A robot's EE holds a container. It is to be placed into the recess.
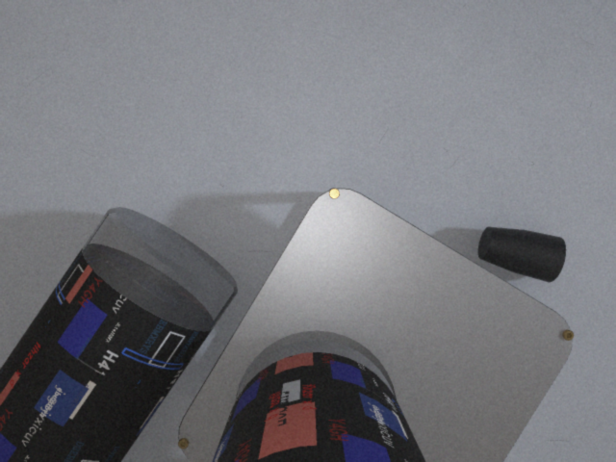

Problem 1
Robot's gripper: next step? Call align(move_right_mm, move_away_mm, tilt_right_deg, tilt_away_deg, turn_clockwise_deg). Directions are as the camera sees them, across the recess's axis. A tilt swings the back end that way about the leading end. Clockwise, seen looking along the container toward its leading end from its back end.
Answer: align(0.4, 0.0, 0, 0, 0)
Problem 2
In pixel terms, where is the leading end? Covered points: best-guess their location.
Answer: [315, 419]
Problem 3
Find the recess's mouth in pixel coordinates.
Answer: [316, 411]
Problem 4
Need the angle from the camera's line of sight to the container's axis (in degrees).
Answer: 21°
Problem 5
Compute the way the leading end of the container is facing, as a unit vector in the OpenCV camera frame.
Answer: [0.00, -0.04, 1.00]
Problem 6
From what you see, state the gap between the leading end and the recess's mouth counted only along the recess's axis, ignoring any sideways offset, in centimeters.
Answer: 0.90 cm
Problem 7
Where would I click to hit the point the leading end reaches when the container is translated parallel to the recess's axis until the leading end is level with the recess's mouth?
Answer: [315, 411]
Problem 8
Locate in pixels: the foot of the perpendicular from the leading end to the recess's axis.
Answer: [316, 419]
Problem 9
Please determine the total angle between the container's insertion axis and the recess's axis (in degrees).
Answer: 0°
